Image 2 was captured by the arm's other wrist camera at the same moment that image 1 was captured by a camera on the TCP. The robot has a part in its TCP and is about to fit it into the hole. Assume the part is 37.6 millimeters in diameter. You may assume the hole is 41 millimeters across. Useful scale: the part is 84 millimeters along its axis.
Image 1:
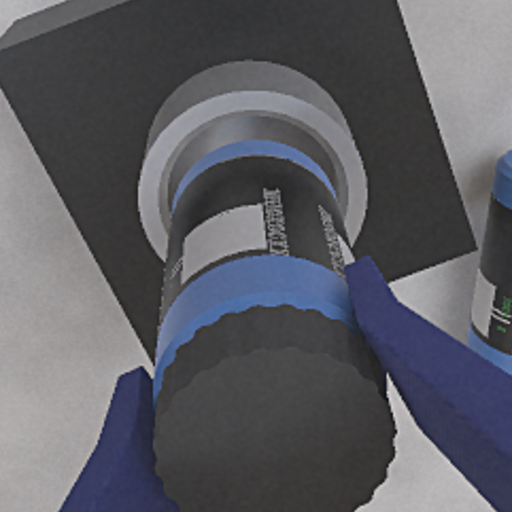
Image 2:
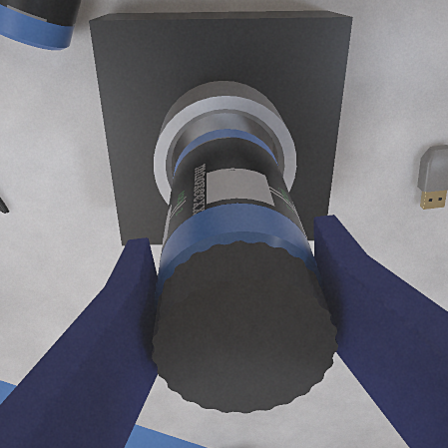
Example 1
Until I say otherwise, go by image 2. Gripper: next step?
It's lined up and straight, so slide it straight in.
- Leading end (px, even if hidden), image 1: x=255, y=214
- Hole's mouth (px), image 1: x=254, y=200
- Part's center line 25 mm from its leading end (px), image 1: x=260, y=264
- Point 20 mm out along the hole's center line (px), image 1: x=257, y=236
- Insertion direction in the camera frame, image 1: [-0.12, -0.42, 0.90]
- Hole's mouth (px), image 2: x=225, y=168
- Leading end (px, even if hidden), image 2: x=226, y=178
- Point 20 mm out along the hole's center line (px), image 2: x=227, y=191
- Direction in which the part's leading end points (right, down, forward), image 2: [-0.03, -0.49, 0.87]
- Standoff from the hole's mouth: 8.5 mm
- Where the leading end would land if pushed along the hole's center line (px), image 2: x=225, y=169
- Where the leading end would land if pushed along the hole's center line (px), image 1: x=254, y=199
